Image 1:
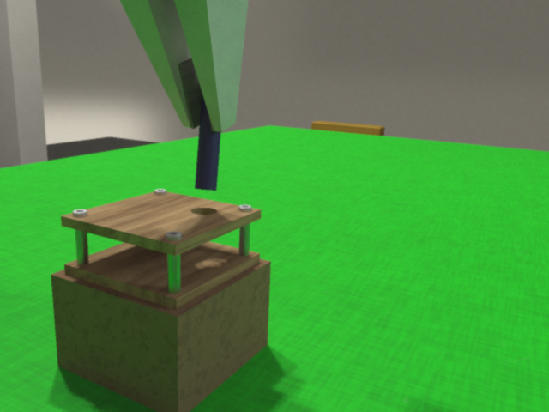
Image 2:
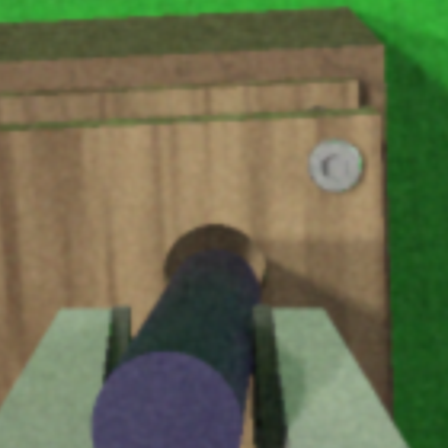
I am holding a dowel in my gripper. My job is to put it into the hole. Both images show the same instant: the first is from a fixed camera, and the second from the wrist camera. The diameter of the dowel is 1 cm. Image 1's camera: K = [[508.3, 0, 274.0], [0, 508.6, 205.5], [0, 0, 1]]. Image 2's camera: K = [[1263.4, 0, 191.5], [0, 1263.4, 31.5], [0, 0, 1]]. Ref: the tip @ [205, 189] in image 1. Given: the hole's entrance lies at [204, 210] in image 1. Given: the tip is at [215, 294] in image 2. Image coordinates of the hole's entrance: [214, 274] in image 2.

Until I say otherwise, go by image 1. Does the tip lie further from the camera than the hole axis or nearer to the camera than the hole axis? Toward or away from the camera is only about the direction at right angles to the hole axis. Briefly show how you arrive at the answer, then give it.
Image 1: tip at [205, 189], hole at [204, 210]
Image 2: tip at [215, 294], hole at [214, 274]
Let g be the gap along the axis, d the offset away from image 1's camera, and s the offset to the right in image 1
s ≈ 0.7 mm
In image 1 it looks 9.8 mm out along the axis: 0.96 g + 0.27 d = 9.8
In image 2 it looks 2.2 mm out along the axis: 0.32 g - 0.73 d - 0.6 s = 2.2
Solving: g = 10.0 mm, d = 0.8 mm
Answer: Further

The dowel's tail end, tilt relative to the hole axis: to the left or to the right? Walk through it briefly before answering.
Tip at [205, 189]
20 mm back along its center line: [209, 145]
If it were straight, that would be at [205, 145]
The difference has a component of 3.2 px to the right
At about 2.24 px/mm, that's 3.2 / 2.24 = 1.4 mm
Its tail end leans asin(1.4 / 20) = 4° that way, so its tip points to the left
Answer: Right

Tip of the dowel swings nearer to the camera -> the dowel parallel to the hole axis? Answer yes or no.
No

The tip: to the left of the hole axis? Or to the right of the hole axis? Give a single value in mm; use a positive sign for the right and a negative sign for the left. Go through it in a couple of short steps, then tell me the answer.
Tip at [205, 189], hole at [204, 210]
Gap along the axis ≈ 10.0 mm
Pushed straight in, it lands at [205, 210]
Its miss has a component of 1.5 px to the right
Scale that way ≈ 2.19 px/mm
Offset = 1.5 / 2.19 = 0.7 mm
Answer: 0.7
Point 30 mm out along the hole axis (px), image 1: [204, 145]
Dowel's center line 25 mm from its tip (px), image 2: [199, 338]
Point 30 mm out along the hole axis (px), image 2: [215, 378]
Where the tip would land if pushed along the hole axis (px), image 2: [215, 265]
